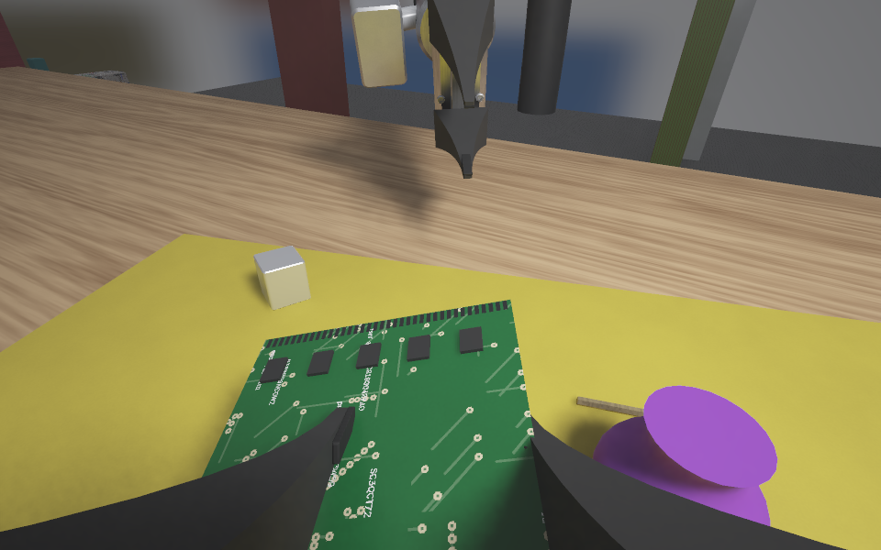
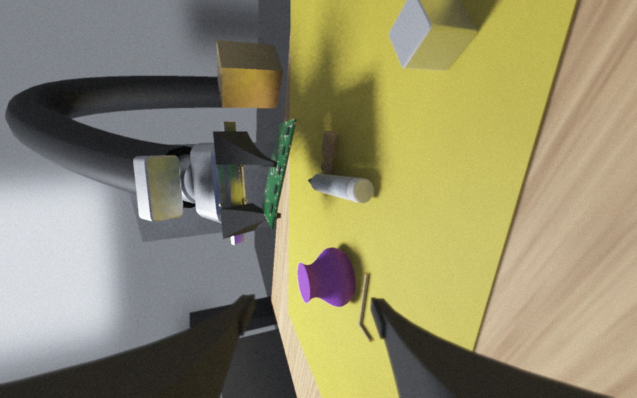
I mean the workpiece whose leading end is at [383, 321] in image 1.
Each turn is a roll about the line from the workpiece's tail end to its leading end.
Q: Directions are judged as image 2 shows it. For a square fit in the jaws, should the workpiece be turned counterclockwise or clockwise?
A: counterclockwise
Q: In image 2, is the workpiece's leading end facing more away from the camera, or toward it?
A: toward
